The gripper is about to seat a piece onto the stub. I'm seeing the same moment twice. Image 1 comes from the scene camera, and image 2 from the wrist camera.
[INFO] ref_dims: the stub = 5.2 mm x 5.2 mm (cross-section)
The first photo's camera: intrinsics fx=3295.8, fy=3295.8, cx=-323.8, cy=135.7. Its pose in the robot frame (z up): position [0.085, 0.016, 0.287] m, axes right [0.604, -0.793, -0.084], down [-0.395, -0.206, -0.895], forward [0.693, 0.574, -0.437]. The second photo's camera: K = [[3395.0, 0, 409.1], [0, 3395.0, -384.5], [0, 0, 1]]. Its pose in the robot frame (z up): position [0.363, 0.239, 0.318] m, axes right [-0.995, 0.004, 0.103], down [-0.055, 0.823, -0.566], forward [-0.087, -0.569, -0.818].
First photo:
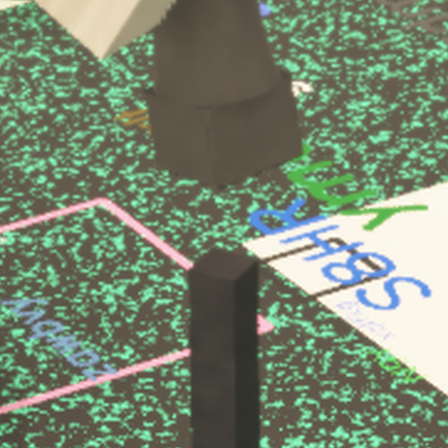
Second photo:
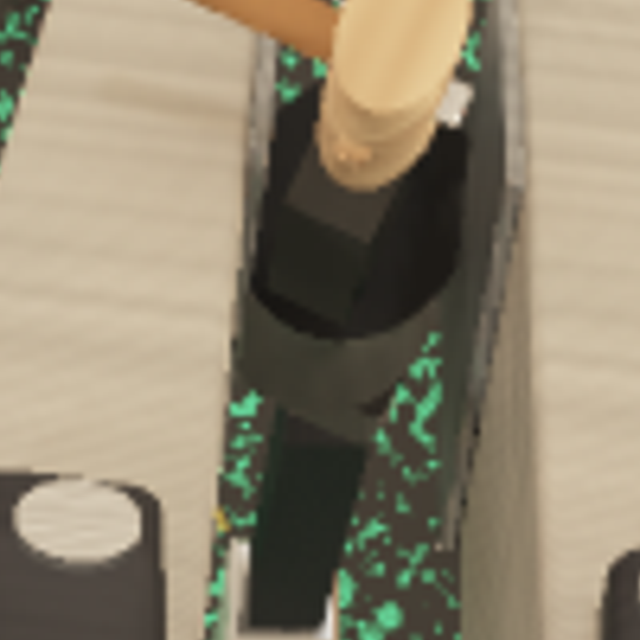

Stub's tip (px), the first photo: [223, 264]
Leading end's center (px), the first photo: [230, 162]
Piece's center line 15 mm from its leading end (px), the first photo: [206, 23]
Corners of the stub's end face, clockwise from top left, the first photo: [188, 269], [213, 247], [258, 259], [233, 280]
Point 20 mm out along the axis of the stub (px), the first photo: [221, 88]
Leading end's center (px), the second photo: [324, 322]
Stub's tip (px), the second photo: [327, 402]
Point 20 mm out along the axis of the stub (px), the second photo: [356, 267]
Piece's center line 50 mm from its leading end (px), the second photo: [390, 73]
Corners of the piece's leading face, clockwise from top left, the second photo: [278, 196], [450, 278], [370, 452], [195, 367]
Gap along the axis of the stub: 11.3 mm
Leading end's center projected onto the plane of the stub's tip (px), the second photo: [308, 396]
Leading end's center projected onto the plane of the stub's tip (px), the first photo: [231, 260]
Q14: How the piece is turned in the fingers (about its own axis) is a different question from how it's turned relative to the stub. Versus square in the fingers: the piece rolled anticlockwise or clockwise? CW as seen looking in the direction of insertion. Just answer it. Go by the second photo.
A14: Clockwise
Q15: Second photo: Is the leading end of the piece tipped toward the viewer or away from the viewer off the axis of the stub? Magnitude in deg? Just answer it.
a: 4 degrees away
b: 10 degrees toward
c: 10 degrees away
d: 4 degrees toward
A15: c
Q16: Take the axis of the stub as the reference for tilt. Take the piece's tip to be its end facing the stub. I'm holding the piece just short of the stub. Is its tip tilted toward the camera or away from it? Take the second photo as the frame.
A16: Away from the camera.
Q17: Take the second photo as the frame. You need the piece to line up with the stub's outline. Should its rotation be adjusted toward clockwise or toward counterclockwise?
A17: It should be adjusted toward counterclockwise.
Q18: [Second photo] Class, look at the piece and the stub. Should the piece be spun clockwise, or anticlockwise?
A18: anticlockwise
